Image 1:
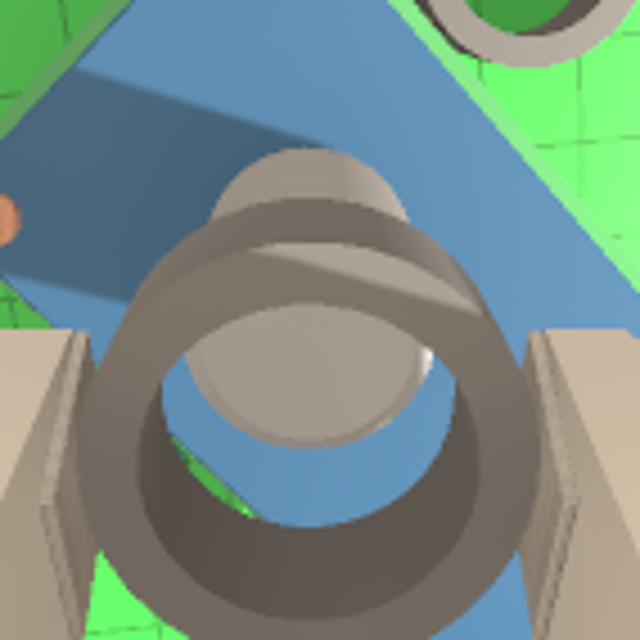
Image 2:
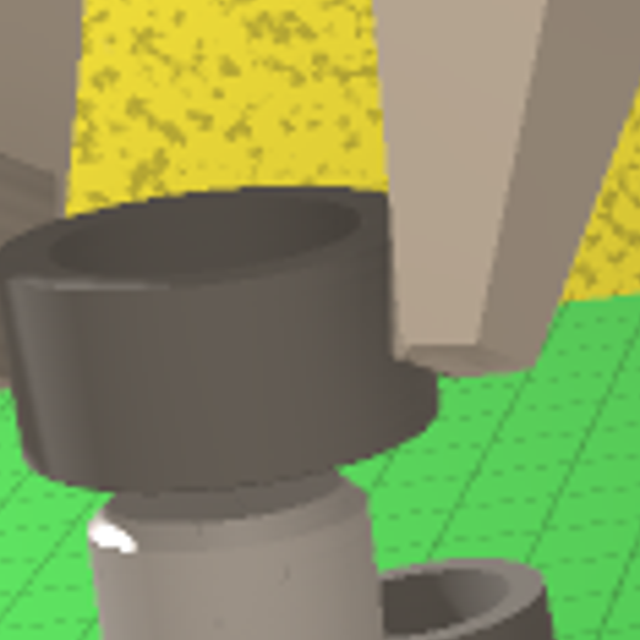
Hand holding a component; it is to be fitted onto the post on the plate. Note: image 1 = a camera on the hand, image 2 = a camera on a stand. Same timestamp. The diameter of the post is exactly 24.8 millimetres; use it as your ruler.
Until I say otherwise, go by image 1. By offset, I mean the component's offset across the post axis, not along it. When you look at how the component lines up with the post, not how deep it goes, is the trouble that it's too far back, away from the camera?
Yes

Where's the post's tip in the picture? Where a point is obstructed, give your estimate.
(309, 340)

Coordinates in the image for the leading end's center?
(308, 395)

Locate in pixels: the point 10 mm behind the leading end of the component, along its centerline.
(308, 434)

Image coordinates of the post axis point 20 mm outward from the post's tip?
(309, 422)

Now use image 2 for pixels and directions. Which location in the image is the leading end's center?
(233, 431)

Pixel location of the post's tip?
(225, 491)

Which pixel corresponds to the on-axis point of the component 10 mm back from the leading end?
(218, 323)

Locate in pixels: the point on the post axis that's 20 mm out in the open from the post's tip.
(196, 269)

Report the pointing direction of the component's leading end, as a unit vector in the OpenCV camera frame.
[0.07, 0.93, 0.35]

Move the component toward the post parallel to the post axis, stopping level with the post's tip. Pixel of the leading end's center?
(239, 479)

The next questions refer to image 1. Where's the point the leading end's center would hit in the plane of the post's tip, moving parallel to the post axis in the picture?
(308, 378)

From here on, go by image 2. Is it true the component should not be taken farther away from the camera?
Yes
